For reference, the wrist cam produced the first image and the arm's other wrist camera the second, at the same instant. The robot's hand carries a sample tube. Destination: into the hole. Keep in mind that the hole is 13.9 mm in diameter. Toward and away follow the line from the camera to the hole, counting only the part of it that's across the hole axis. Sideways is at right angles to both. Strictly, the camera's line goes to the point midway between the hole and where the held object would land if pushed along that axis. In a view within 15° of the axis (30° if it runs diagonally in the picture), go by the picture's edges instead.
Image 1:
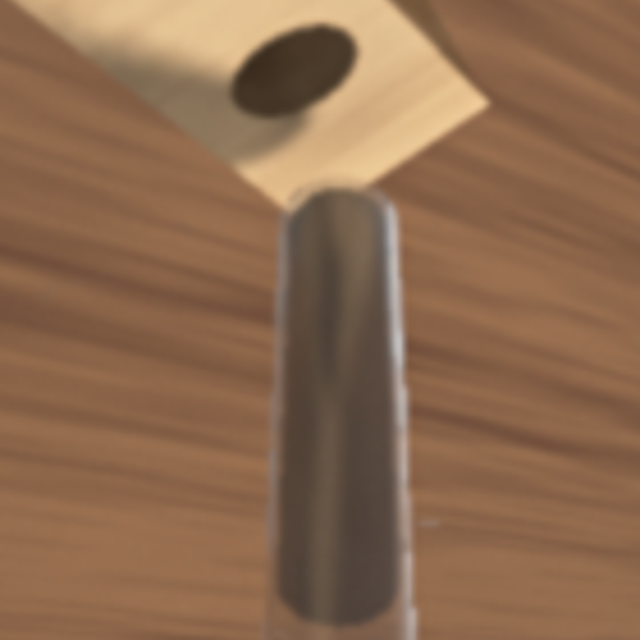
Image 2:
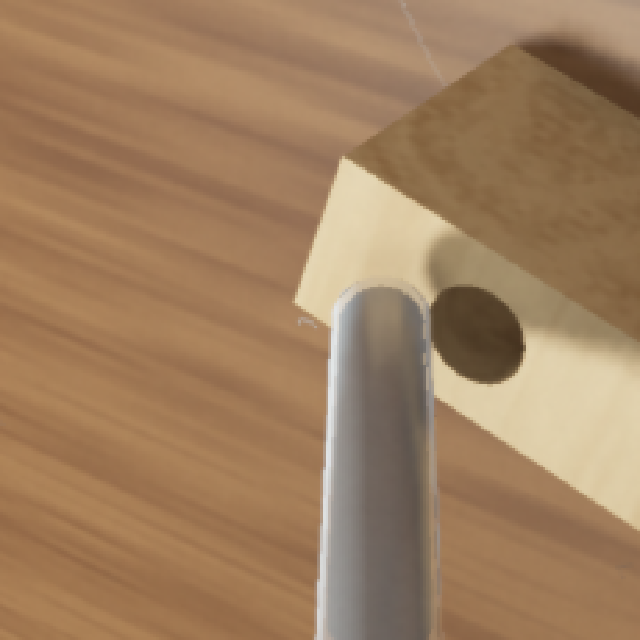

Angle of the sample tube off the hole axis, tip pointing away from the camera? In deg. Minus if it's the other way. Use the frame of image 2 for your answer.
19
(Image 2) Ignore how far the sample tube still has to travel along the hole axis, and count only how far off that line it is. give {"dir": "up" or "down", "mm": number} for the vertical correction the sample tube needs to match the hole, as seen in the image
{"dir": "down", "mm": 9}
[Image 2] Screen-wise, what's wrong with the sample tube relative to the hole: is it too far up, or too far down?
It's too far up on the screen.
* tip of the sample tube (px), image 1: [338, 220]
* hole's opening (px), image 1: [294, 72]
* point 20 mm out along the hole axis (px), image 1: [371, 225]
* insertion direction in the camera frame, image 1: [-0.37, -0.77, 0.52]
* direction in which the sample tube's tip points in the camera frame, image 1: [0.00, -0.55, 0.84]
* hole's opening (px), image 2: [475, 335]
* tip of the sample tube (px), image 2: [381, 314]
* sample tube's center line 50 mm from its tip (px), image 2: [380, 599]
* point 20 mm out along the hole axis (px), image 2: [393, 410]
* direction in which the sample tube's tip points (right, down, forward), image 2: [0.00, -0.55, 0.84]
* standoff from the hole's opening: 12 mm
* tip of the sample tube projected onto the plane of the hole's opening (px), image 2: [432, 272]
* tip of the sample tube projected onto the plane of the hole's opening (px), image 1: [294, 129]
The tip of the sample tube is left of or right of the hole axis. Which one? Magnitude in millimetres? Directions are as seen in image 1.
left, 3 mm
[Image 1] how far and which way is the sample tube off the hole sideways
3 mm left
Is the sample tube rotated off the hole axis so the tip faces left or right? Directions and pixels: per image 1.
right
